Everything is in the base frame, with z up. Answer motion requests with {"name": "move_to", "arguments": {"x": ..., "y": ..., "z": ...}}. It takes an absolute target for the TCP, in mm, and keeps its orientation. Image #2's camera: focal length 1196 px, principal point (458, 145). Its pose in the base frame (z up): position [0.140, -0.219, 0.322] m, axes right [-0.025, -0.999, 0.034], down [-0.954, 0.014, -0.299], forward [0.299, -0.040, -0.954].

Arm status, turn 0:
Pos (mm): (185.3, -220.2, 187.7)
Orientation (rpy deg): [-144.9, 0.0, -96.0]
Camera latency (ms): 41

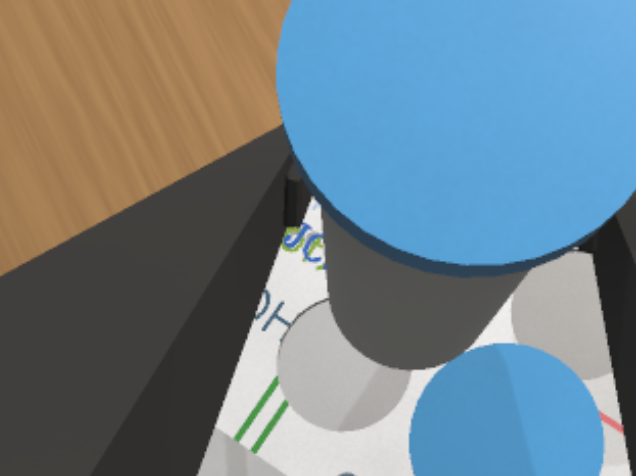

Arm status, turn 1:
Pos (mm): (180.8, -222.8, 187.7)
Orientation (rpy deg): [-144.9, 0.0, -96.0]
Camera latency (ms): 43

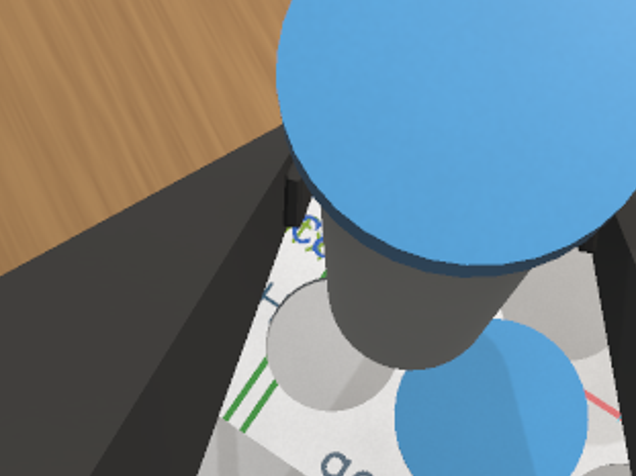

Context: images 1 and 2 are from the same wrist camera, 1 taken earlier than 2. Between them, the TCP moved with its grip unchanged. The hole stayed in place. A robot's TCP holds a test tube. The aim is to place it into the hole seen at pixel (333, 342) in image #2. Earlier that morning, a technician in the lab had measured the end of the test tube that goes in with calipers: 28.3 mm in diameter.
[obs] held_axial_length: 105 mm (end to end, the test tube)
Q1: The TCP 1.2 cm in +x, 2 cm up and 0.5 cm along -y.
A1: {"name": "move_to", "arguments": {"x": 192.8, "y": -227.8, "z": 207.7}}
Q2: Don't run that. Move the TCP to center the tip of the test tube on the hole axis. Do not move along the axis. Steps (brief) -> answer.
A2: Now at (180.8, -222.8, 187.7)
Move by (0.8, 17.9, 0.0)
x: 180.8 + 0.8 = 181.6
y: -222.8 + 17.9 = -204.9
z: 187.7 + 0.0 = 187.7
Answer: {"name": "move_to", "arguments": {"x": 181.6, "y": -204.9, "z": 187.7}}
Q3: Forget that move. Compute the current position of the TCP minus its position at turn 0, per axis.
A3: (-4.5, -2.6, 0.0)
